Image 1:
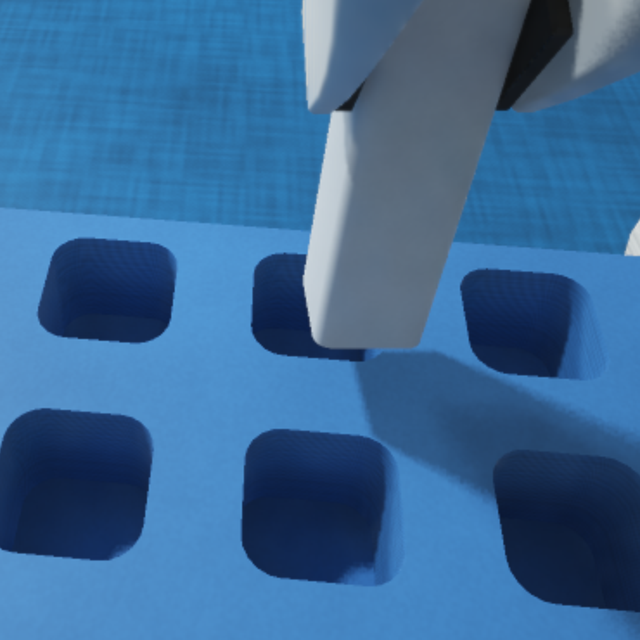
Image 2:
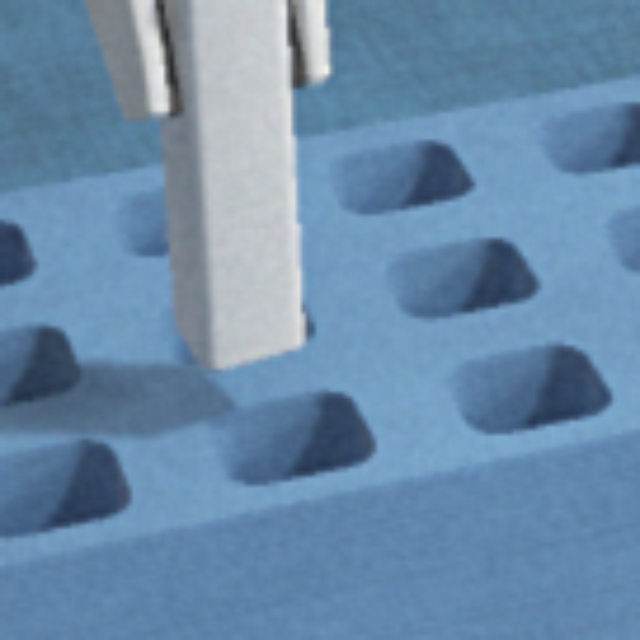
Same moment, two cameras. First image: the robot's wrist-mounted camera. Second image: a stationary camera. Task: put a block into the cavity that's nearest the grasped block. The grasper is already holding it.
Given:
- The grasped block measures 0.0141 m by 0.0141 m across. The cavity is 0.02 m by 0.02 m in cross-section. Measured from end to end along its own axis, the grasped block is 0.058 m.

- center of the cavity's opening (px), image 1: [318, 304]
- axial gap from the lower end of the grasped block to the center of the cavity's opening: 10.9 mm

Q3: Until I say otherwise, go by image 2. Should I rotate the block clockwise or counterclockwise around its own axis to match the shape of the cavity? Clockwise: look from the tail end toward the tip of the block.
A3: clockwise

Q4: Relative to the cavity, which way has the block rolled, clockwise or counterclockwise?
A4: counterclockwise

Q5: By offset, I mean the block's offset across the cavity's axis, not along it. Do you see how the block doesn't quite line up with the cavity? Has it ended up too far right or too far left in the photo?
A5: It's ended up too far left.
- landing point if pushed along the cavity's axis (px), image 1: [346, 358]
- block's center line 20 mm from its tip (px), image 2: [230, 205]
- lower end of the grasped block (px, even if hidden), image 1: [359, 311]
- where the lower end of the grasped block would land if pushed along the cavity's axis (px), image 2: [244, 407]

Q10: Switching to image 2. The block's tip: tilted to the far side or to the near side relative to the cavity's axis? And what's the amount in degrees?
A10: 5.3° to the far side

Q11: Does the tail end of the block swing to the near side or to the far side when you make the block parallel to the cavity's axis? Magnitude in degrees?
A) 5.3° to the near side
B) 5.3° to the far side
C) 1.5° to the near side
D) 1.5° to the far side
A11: B
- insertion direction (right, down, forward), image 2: [0.03, 0.94, 0.33]
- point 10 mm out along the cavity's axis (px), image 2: [286, 370]
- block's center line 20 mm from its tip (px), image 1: [387, 194]

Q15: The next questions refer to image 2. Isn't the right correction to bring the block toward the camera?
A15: Yes

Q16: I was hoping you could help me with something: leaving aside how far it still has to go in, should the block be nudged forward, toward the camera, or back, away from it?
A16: forward
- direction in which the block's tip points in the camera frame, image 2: [0.00, 0.91, 0.42]
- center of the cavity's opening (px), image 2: [291, 437]
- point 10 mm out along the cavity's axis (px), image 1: [327, 260]
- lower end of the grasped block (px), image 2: [238, 334]
